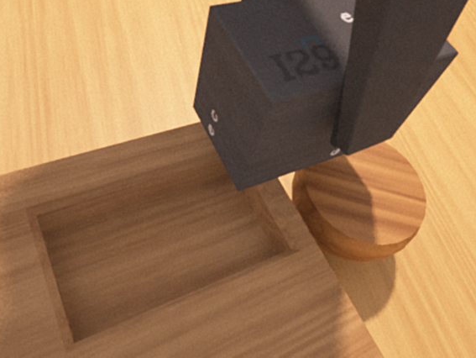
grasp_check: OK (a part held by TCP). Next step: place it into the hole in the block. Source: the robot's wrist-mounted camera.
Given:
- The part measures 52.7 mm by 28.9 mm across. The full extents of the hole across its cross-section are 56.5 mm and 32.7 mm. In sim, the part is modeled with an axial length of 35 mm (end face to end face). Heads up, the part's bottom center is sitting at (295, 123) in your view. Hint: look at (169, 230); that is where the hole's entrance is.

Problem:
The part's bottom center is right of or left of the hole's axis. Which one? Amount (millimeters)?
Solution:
22.6 mm right
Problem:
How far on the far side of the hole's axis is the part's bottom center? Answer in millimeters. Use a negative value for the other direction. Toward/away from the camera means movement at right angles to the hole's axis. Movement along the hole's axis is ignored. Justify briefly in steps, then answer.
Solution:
Bottom at (295, 123), hole at (169, 230)
Gap along the axis ≈ 9.3 mm
Pushed straight in, it lands at (286, 142)
Its miss has a component of 121.1 px away from the camera
Scale that way ≈ 3.01 px/mm
Offset = 121.1 / 3.01 = 40.2 mm
Final answer: 40.2
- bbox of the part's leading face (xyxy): [194, 71, 389, 190]
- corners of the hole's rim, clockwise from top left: (35, 212), (238, 149), (293, 246), (73, 341)
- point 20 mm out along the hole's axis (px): (175, 191)
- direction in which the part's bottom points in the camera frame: [-0.21, 0.55, 0.81]
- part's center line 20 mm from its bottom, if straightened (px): (318, 75)
